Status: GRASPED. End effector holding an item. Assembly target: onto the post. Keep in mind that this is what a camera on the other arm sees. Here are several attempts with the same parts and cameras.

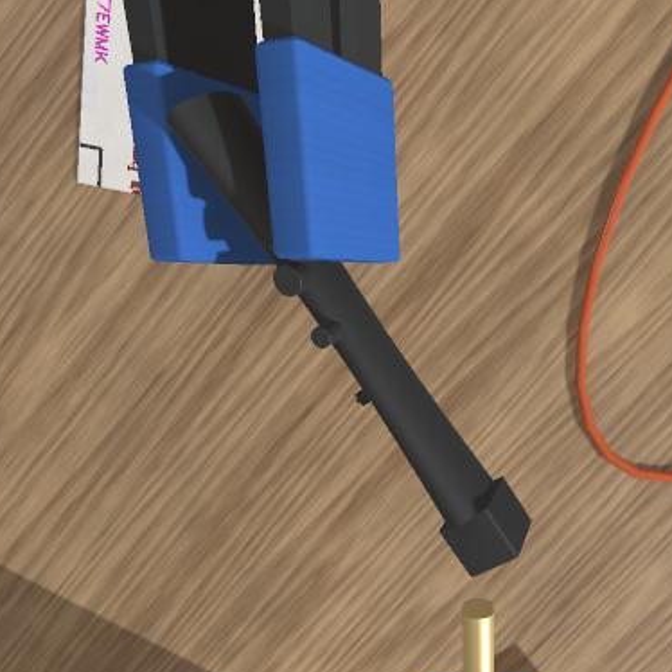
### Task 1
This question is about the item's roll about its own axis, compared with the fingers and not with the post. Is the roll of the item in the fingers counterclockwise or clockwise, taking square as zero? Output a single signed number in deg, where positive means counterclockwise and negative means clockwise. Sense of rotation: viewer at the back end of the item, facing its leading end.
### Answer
12

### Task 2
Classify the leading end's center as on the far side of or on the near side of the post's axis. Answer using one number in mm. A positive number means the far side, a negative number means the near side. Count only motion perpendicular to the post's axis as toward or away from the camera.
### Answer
3.3

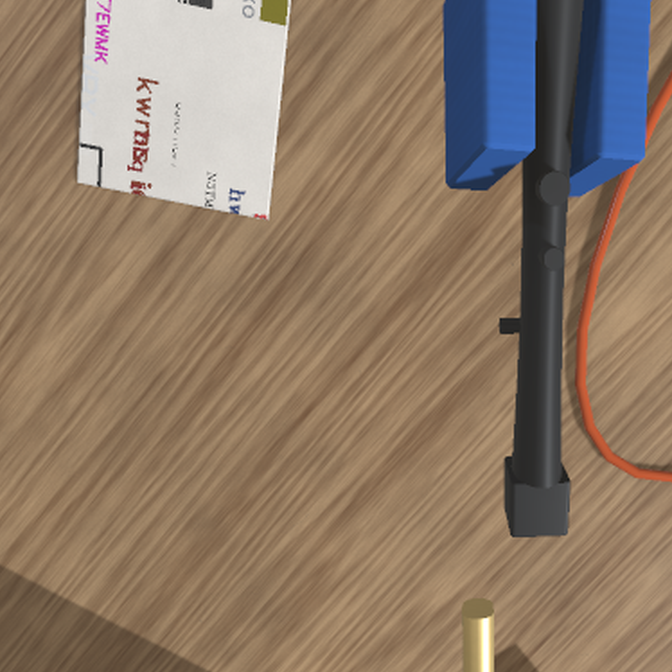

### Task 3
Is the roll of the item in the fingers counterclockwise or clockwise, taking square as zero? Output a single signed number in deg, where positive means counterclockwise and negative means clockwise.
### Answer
-11

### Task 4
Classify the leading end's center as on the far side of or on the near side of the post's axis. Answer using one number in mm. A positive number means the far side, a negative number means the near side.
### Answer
8.2

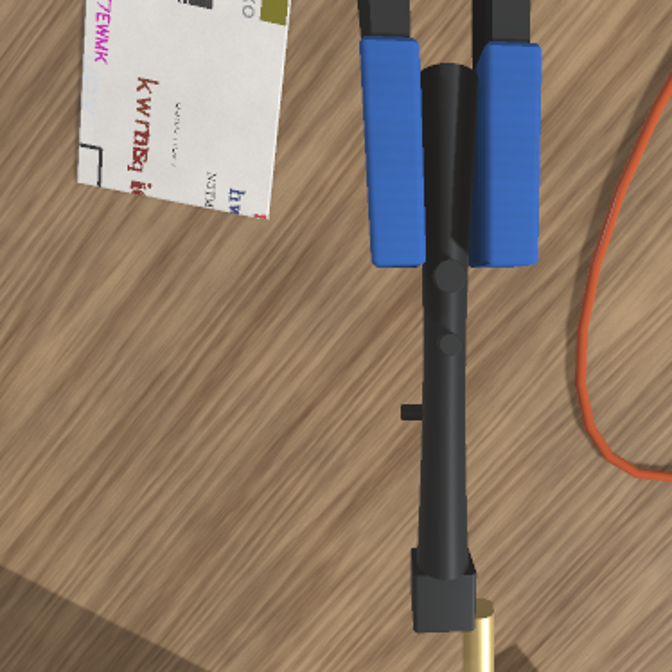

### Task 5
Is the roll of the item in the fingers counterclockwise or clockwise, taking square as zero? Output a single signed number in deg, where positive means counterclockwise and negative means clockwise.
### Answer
0

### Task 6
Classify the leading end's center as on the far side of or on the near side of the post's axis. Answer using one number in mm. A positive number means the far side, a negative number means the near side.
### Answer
-3.1

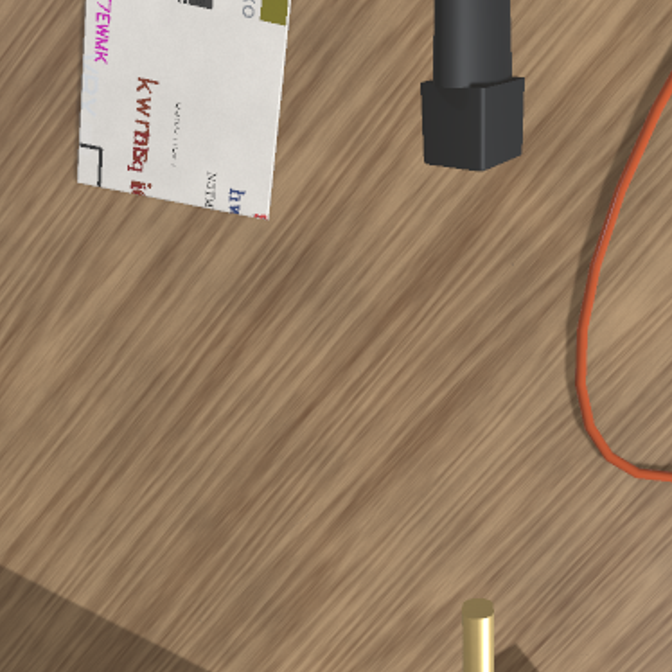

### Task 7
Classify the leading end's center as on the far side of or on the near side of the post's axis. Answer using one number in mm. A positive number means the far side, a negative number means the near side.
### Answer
4.3

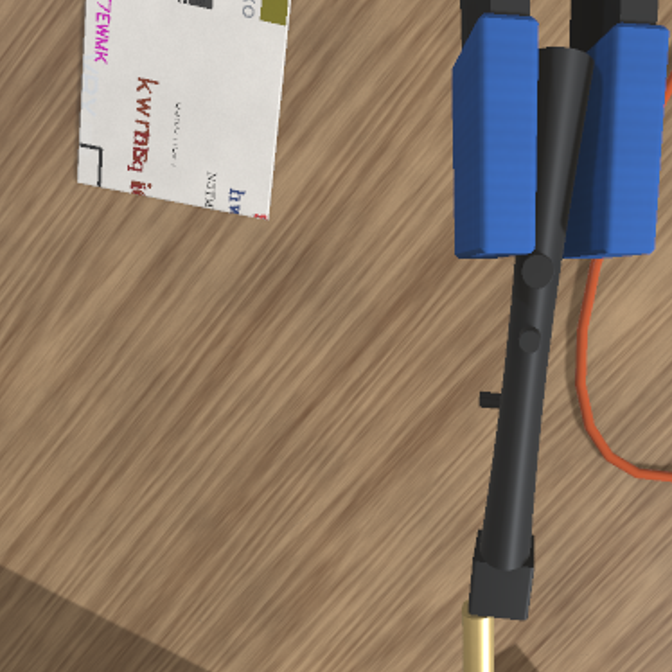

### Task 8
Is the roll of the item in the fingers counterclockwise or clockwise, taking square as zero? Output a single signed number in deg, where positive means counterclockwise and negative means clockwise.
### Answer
-14

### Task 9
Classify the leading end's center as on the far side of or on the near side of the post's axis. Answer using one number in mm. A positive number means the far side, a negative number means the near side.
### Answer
-0.8

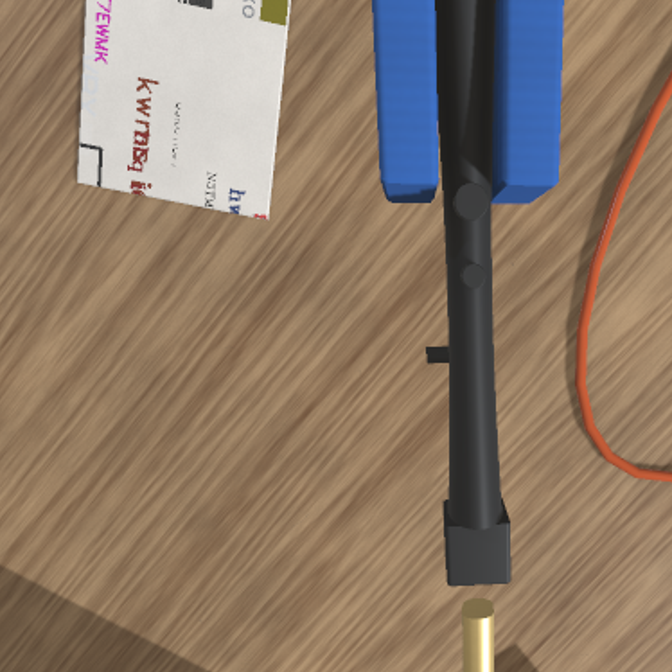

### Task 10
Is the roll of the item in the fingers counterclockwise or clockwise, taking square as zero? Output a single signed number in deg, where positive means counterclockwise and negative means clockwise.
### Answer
-1

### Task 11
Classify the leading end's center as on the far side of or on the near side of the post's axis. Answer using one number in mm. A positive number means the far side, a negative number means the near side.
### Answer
-4.6

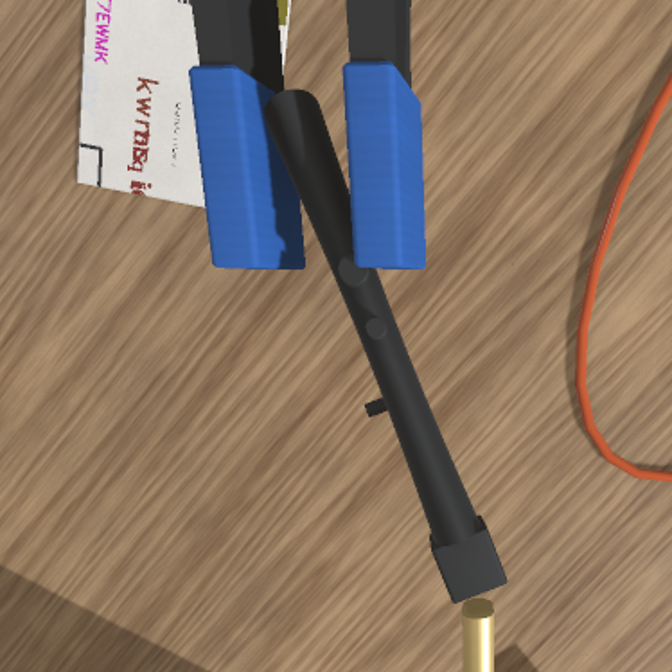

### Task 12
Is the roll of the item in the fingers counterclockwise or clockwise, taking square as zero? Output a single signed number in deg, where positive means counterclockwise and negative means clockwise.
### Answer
11

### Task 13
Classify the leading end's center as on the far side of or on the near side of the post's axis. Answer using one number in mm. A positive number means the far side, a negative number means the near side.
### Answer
1.9

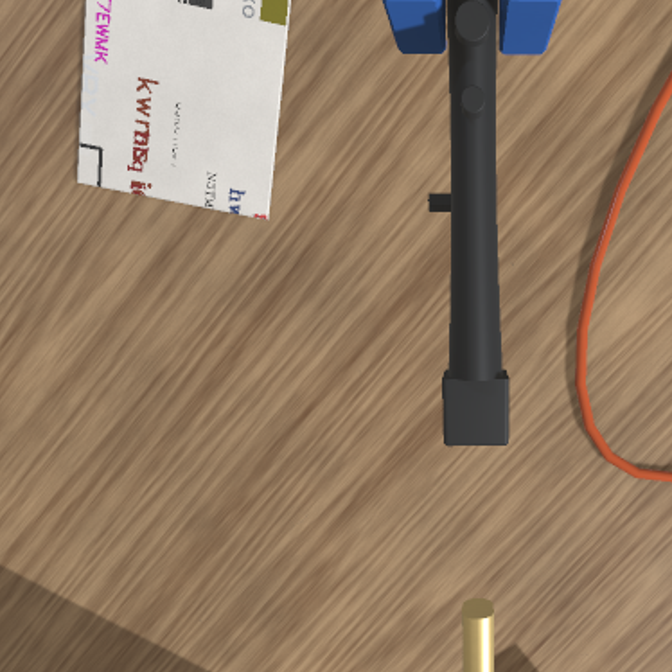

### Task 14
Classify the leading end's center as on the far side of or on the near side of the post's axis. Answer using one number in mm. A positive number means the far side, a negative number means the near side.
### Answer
0.0
